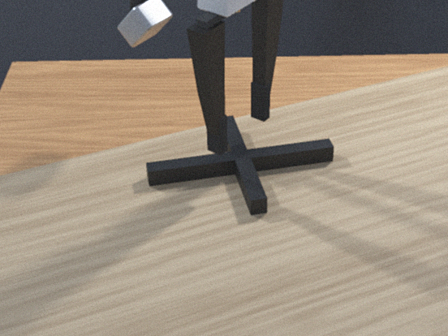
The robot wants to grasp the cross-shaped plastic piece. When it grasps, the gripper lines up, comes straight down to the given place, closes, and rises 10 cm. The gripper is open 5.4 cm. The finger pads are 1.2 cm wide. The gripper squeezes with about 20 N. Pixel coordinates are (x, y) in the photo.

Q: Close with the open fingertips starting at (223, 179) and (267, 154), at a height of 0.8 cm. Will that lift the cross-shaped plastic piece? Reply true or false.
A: false
